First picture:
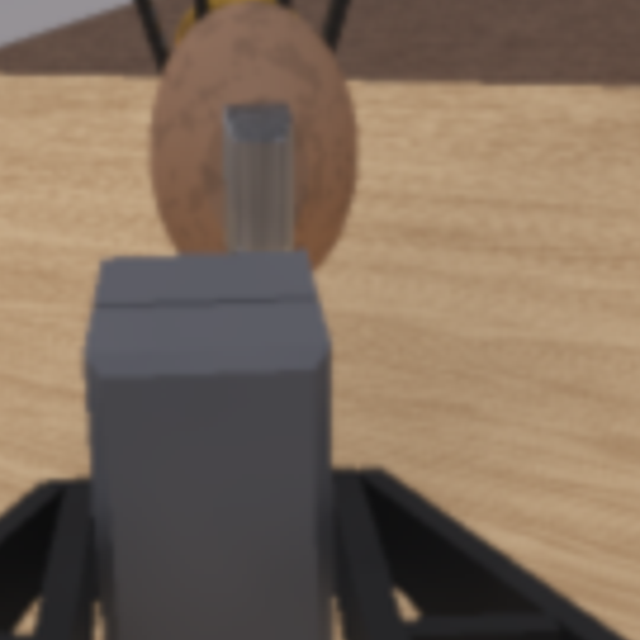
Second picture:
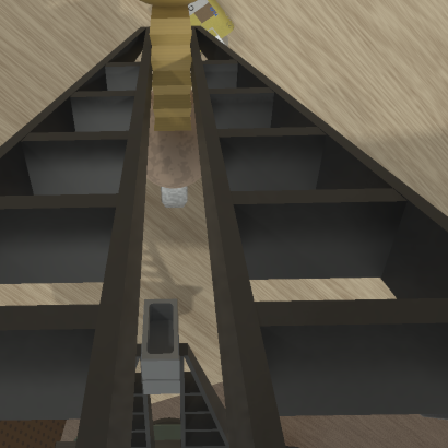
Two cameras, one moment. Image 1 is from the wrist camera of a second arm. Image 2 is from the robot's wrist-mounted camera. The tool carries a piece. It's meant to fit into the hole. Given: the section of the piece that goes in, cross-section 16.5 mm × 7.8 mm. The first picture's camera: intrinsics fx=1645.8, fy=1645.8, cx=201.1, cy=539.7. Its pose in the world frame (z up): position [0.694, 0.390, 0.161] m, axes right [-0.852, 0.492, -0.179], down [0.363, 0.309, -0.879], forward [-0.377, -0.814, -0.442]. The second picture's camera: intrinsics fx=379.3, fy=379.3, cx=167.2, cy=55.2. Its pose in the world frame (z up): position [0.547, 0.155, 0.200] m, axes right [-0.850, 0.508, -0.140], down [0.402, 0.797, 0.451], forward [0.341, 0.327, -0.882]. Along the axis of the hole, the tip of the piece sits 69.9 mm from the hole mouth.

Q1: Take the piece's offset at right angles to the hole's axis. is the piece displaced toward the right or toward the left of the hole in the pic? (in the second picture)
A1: toward the right

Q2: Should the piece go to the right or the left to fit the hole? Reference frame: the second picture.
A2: It should go to the left.

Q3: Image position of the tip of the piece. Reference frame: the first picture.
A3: (261, 196)

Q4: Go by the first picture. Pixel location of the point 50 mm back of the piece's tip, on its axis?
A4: (246, 116)

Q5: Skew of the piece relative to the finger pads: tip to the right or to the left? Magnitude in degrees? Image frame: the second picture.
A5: 0 degrees

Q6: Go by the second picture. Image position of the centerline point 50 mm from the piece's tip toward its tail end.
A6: (171, 50)

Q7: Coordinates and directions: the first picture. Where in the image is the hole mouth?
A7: (209, 407)

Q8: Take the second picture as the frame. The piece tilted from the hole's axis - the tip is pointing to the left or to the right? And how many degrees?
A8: 0 degrees

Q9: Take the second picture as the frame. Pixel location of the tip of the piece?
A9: (174, 192)

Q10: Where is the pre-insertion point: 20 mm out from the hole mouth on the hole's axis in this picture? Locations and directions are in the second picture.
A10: (158, 294)

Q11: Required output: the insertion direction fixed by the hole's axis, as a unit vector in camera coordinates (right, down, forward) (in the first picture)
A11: [0.01, 0.40, -0.91]

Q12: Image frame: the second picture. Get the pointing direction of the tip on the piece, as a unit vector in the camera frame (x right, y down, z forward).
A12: [0.02, 0.91, 0.42]

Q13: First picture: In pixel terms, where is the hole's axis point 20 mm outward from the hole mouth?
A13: (206, 329)

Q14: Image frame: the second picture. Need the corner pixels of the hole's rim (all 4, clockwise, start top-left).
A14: (148, 303), (173, 303), (173, 353), (146, 354)

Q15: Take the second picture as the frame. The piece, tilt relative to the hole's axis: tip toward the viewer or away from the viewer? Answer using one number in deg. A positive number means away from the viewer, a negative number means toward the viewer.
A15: 1

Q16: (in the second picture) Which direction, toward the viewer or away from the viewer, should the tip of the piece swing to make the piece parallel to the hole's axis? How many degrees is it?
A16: Toward, 1 degree

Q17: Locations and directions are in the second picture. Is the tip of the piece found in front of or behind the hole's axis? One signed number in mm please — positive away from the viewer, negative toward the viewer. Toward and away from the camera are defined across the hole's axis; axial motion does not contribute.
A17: -0.6

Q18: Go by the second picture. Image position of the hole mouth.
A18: (160, 327)

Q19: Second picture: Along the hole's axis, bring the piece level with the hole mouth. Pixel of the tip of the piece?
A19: (177, 327)

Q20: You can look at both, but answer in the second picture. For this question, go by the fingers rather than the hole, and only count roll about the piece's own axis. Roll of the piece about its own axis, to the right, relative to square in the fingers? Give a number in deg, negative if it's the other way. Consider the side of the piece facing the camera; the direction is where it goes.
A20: 0

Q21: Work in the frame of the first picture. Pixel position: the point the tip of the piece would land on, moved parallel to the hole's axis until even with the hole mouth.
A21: (300, 400)
